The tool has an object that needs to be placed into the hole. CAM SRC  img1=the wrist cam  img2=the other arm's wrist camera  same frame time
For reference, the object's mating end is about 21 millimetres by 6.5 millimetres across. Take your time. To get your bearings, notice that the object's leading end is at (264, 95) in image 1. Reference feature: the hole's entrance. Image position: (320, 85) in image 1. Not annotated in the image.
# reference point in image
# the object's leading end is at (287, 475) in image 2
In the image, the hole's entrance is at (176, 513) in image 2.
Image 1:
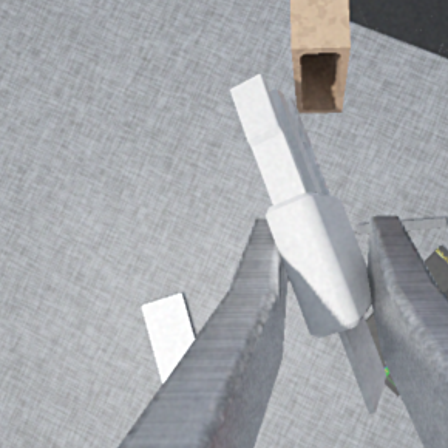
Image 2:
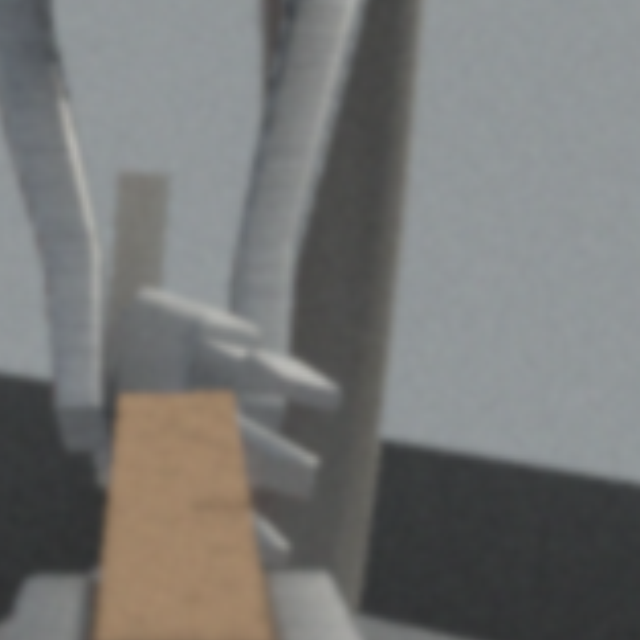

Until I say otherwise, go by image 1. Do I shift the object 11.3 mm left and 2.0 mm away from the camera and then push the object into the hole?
Not yet. That move goes the wrong way. Tilt the object's tail end 20° left and 7° towards the camera, pivoting on its tip. Roll it 18° clockwise, as seen from its tail end. Move the object 11.3 mm right and 2.0 mm away from the camera. Then push it straight in.
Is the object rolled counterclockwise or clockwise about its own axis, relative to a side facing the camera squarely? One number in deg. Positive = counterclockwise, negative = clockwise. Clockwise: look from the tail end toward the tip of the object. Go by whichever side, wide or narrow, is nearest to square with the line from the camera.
15
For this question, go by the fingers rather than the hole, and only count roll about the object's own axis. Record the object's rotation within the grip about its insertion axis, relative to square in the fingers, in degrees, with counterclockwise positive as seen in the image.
+17°
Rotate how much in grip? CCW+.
-17°
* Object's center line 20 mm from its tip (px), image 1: (300, 187)
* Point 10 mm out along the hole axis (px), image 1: (321, 129)
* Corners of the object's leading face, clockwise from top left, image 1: (229, 90), (260, 73), (294, 100), (268, 113)
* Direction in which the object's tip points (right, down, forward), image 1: [-0.36, -0.93, 0.09]
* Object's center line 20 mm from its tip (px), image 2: (213, 429)
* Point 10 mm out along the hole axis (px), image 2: (175, 471)
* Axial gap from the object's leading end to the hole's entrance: 3.4 mm
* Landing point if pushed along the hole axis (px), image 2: (290, 490)
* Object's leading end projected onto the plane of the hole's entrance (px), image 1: (265, 80)
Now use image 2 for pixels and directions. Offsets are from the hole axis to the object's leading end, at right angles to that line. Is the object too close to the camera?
Yes.
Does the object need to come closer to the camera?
No.
